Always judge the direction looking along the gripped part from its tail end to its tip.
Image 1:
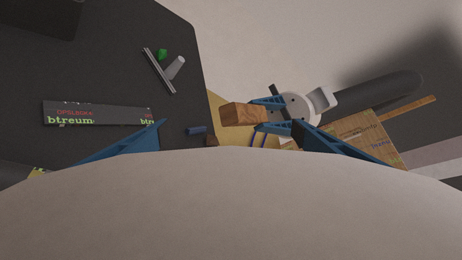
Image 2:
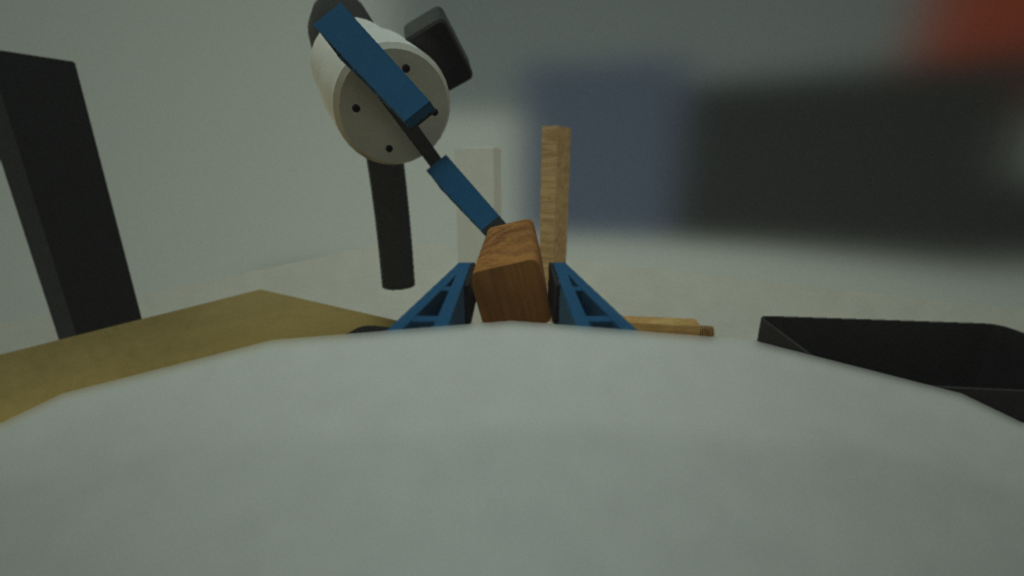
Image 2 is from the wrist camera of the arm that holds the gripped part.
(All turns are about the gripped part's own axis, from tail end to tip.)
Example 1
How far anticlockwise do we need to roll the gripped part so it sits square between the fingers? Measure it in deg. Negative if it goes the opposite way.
-14
